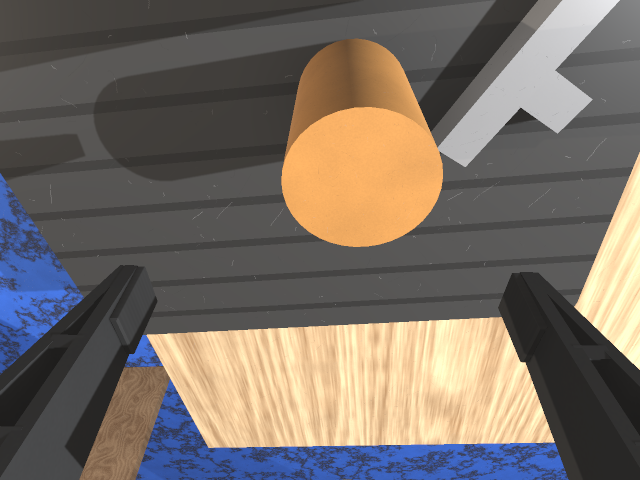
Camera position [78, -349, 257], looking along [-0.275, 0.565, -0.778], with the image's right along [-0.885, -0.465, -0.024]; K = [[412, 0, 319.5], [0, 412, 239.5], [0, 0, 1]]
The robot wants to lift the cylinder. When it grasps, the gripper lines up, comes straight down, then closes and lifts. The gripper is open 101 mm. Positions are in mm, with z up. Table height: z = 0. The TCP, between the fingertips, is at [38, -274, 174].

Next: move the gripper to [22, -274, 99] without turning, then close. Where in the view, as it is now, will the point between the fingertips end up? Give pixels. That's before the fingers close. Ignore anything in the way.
[360, 177]

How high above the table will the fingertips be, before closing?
99 mm

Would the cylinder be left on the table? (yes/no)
no
